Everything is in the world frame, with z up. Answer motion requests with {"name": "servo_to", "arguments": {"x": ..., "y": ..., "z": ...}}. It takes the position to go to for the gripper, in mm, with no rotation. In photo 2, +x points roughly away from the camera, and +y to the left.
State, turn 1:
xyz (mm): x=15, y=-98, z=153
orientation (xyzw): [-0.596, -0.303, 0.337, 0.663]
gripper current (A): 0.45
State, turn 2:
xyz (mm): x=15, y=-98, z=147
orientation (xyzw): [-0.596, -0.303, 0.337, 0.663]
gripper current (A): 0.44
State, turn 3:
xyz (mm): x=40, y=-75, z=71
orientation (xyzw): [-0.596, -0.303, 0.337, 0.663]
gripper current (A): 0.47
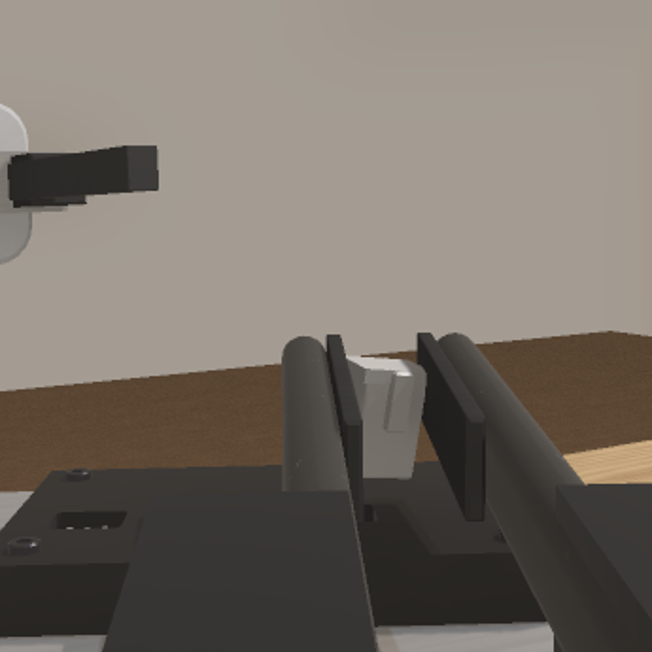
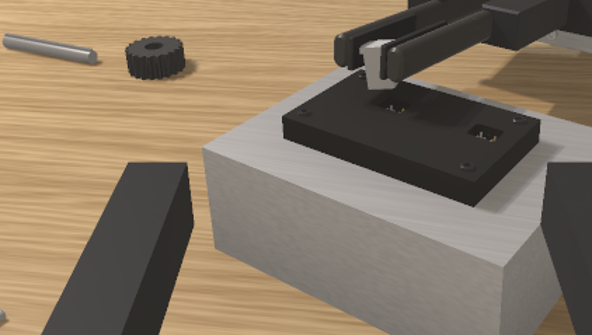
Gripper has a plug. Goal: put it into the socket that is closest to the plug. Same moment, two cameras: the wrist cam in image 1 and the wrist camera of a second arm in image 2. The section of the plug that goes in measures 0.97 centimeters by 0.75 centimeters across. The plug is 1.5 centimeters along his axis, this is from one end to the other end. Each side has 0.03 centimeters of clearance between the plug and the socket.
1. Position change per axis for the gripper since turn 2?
x=25, y=23, z=-76
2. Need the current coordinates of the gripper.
x=40, y=-75, z=71
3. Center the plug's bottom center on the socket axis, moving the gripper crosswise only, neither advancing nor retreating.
{"name": "servo_to", "arguments": {"x": 37, "y": -79, "z": 71}}
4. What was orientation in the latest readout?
[-0.596, -0.303, 0.337, 0.663]
